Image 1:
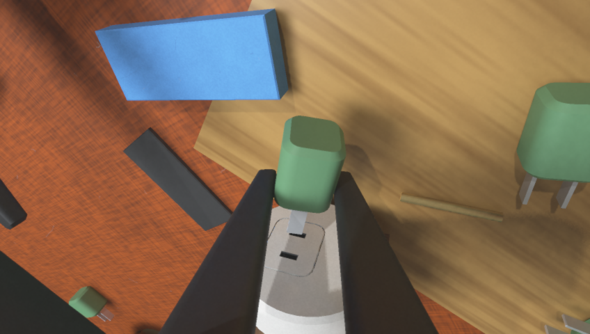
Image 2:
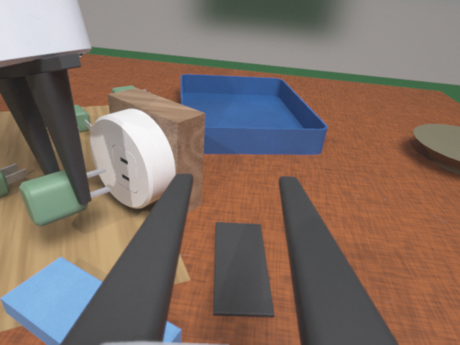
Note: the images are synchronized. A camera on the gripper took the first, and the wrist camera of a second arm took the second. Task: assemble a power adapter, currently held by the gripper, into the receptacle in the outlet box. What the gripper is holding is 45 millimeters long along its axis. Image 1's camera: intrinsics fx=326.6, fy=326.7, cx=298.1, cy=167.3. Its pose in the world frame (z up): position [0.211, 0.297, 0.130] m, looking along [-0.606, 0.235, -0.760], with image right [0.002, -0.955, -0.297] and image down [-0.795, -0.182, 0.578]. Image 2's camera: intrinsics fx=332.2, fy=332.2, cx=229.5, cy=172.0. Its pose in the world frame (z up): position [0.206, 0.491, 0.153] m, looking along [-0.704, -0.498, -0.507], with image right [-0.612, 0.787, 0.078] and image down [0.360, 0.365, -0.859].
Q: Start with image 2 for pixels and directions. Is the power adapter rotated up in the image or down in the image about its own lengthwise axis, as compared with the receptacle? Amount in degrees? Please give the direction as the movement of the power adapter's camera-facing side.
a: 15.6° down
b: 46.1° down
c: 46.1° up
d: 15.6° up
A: d
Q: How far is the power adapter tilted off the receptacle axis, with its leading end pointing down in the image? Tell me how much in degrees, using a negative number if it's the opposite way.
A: 4.6
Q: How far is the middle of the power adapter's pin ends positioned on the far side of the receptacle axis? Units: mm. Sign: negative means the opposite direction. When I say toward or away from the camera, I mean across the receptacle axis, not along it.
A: 1
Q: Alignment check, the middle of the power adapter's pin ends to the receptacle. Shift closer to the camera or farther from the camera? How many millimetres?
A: 1 mm closer
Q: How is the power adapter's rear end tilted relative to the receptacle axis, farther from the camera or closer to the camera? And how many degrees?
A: 8.3° farther
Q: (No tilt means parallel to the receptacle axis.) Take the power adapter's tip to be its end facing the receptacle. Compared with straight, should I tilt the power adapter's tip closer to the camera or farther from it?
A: Farther from the camera.
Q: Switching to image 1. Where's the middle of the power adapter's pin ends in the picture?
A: (294, 221)
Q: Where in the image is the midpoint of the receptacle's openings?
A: (293, 244)
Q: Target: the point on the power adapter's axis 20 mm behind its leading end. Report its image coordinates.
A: (302, 187)
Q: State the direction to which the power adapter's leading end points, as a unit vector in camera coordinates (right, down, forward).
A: [-0.16, 0.76, 0.62]
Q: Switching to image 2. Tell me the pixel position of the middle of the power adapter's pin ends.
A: (106, 179)
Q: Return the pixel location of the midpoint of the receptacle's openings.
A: (124, 169)
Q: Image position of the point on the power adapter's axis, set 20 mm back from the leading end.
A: (74, 190)
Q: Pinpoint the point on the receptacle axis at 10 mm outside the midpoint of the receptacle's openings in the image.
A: (111, 175)
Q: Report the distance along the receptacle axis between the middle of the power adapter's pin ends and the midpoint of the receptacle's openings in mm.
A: 13 mm
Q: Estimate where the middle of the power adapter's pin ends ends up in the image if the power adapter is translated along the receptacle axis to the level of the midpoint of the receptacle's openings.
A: (124, 171)
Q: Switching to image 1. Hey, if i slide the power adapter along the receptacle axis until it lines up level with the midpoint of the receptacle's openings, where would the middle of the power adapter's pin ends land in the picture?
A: (295, 241)
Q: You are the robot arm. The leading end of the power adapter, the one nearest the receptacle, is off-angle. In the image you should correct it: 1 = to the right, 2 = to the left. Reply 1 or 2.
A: 1
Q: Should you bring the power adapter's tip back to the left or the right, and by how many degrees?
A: The right, 9.2°
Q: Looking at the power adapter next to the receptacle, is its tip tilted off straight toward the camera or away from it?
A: Its tip is tilted off away from the camera.
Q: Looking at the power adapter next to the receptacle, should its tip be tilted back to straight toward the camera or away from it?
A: Its tip should be tilted back toward the camera.
